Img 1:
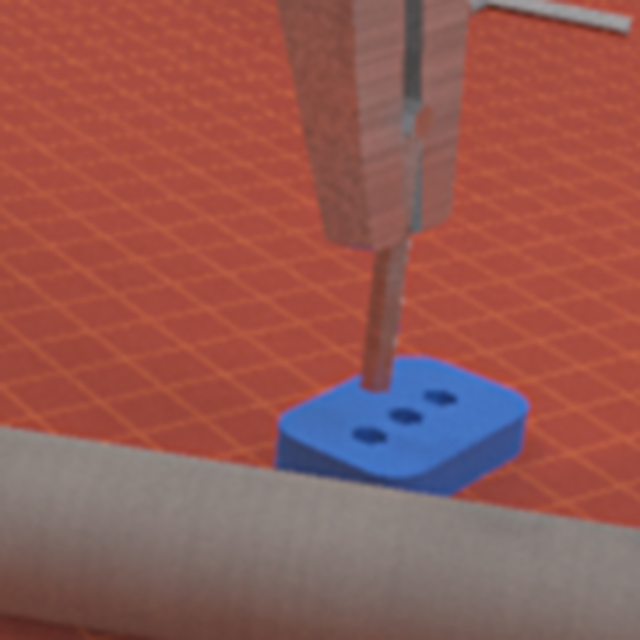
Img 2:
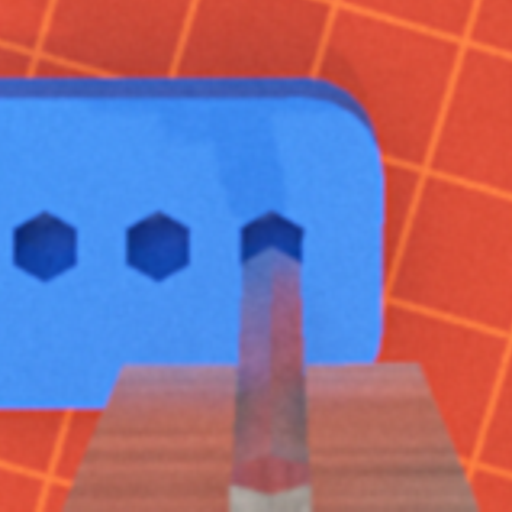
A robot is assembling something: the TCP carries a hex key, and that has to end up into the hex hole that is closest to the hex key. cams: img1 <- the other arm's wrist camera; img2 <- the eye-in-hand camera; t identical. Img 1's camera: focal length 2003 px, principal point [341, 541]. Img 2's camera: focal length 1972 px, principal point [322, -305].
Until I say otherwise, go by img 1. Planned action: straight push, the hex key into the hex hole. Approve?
Yes. It's lined up and straight, so push it straight in.
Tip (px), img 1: [375, 387]
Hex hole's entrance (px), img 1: [369, 435]
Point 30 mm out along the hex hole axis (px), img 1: [392, 242]
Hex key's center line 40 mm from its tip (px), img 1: [407, 118]
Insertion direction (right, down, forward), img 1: [-0.10, 0.86, 0.50]
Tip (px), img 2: [271, 278]
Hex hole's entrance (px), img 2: [271, 246]
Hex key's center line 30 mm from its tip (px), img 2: [270, 443]
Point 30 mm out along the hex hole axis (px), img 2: [270, 393]
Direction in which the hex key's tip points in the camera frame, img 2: [-0.02, -0.04, 1.00]
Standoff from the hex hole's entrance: 7.8 mm
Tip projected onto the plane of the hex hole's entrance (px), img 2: [271, 246]
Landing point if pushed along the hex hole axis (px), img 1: [369, 435]
